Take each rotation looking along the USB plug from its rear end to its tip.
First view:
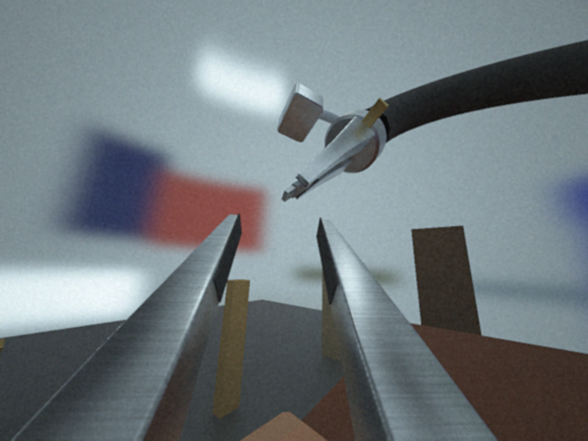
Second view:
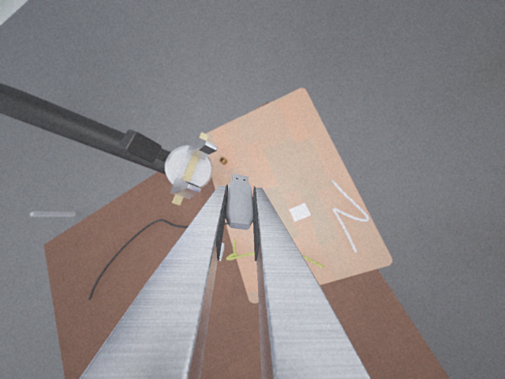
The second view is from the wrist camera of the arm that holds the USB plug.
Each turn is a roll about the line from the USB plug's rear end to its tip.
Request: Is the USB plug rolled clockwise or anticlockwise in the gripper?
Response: clockwise

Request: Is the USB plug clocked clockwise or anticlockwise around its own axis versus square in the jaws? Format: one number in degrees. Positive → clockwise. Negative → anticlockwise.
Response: 10
